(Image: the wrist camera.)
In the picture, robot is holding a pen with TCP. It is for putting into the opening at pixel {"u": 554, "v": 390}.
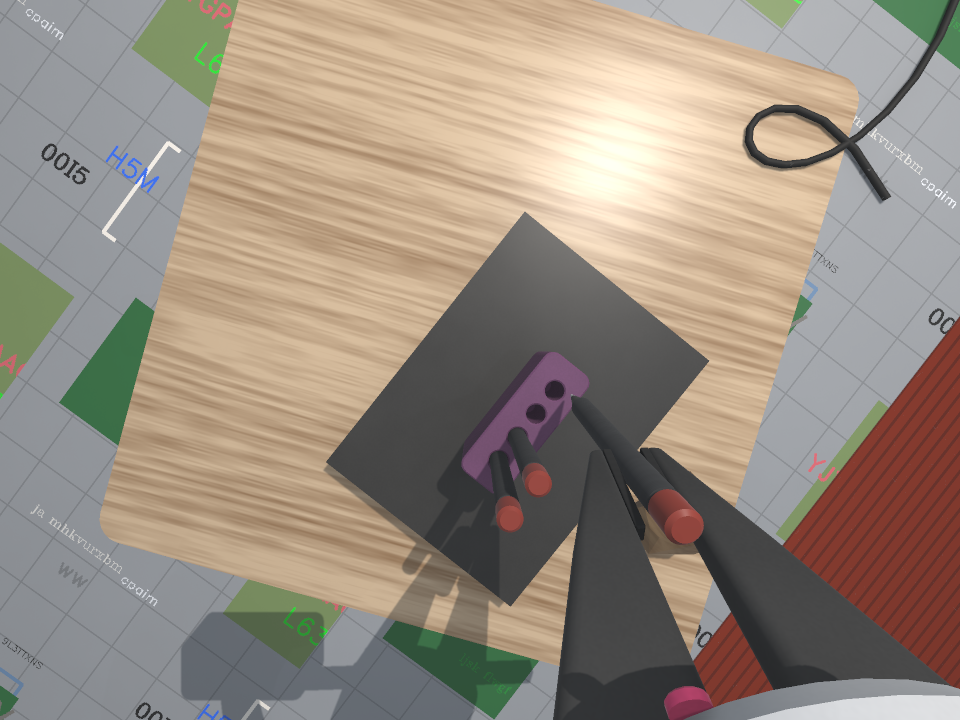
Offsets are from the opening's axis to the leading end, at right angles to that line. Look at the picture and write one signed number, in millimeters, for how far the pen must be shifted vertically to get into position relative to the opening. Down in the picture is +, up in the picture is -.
-1 mm

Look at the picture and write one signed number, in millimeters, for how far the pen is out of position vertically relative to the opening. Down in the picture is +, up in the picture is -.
+1 mm

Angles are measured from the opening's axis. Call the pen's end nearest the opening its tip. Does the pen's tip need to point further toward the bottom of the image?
Yes

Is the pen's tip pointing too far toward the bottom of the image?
No

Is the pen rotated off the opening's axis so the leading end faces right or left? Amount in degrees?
1° left

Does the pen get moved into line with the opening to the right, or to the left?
left

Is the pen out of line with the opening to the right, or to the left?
right

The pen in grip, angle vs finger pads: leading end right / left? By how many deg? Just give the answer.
1° left

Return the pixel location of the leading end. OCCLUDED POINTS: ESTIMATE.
(571, 395)

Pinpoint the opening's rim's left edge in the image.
(545, 390)

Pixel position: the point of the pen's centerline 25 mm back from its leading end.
(585, 412)

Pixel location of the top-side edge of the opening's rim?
(554, 381)

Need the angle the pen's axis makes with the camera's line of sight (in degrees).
19

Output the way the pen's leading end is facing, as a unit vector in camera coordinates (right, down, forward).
[-0.02, -0.18, 0.98]

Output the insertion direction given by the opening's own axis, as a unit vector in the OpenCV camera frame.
[-0.01, -0.03, 1.00]

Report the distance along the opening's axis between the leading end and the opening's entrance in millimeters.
Unclear when looking along the axis: about 0 to 9 mm. A side view would settle it.

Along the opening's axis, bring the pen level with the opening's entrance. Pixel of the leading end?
(568, 393)

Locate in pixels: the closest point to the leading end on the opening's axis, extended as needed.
(557, 392)

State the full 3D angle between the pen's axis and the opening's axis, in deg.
9
